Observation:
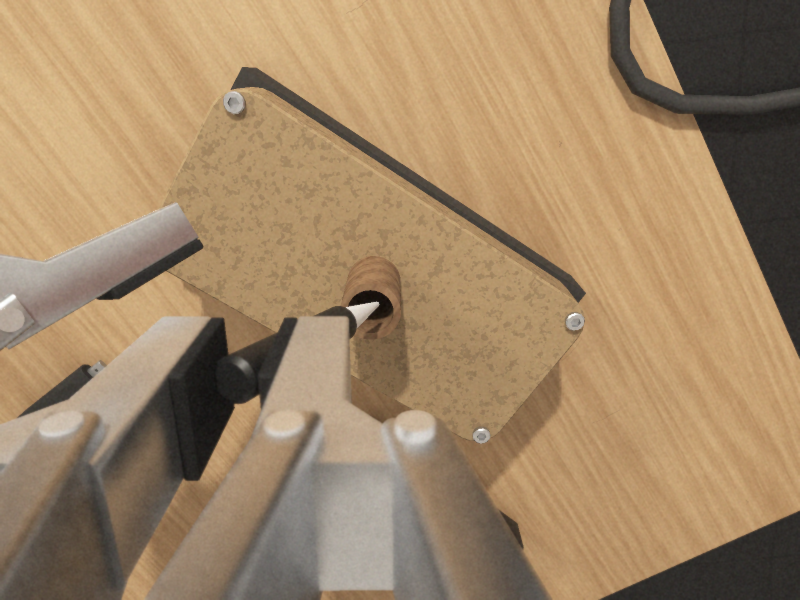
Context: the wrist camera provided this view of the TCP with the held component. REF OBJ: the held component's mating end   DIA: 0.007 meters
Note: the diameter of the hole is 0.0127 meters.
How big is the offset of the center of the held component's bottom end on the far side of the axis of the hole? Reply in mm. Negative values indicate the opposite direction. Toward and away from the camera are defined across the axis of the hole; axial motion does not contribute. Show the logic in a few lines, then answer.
Leading end at (376, 304), hole at (370, 311)
Gap along the axis ≈ 0.4 mm
Pushed straight in, it lands at (376, 303)
Its miss has a component of 9.0 px towards the camera
Scale that way ≈ 3.39 px/mm
Offset = 9.0 / 3.39 = 2.7 mm
=> -2.7

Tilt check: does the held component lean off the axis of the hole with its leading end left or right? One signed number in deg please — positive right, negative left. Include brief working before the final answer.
Leading end at (376, 304)
50 mm back along its center line: (282, 354)
If it were straight, that would be at (367, 399)
The difference has a component of 89.8 px left
At about 5.19 px/mm, that's 89.8 / 5.19 = 17.3 mm
Its tail end leans asin(17.3 / 50) = 20° that way, so its leading end points right
=> +20

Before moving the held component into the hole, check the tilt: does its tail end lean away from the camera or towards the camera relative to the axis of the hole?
towards

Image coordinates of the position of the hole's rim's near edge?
(372, 290)

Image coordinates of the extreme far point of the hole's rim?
(368, 332)

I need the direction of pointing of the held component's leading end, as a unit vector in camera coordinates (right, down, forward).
[0.33, -0.19, 0.93]

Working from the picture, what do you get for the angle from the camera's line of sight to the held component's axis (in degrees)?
24°

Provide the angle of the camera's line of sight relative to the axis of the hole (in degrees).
22°
